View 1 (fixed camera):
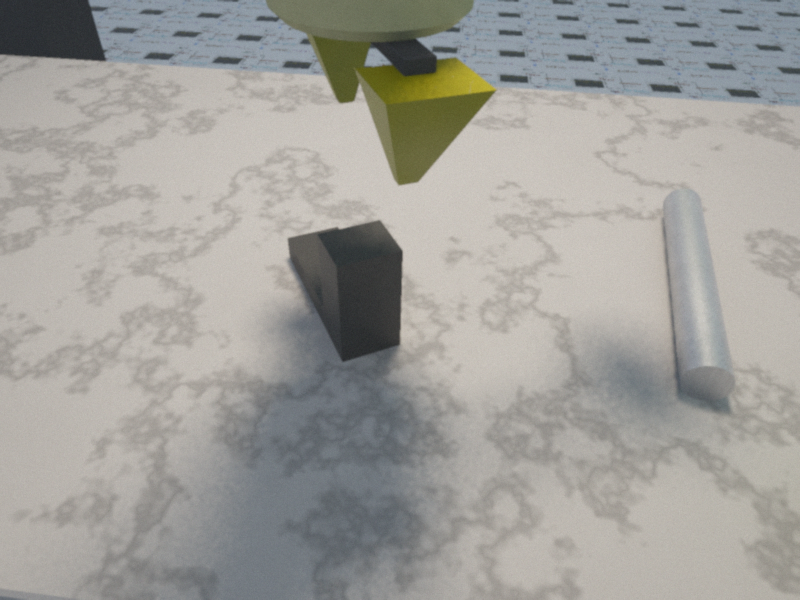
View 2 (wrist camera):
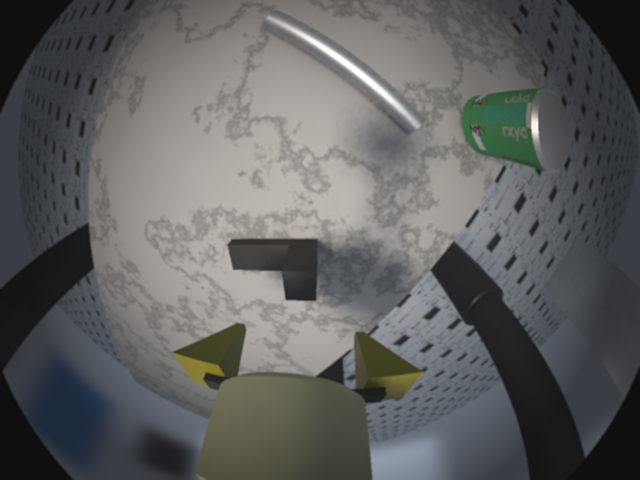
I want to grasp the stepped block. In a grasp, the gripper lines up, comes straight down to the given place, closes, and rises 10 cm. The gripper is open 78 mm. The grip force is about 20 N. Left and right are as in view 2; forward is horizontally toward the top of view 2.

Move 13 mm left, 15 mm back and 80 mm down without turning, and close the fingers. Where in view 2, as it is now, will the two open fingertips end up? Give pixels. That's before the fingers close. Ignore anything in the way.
(257, 278) and (331, 283)

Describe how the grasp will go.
It's held firmly, and lifts cleanly.

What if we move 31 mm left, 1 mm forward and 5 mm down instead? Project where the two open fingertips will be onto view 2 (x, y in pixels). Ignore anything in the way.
(211, 316) and (311, 328)

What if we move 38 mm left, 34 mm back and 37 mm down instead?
(227, 317) and (306, 326)

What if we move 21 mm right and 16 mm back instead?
(276, 342) and (379, 345)

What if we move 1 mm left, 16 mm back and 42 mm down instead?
(260, 303) and (346, 309)
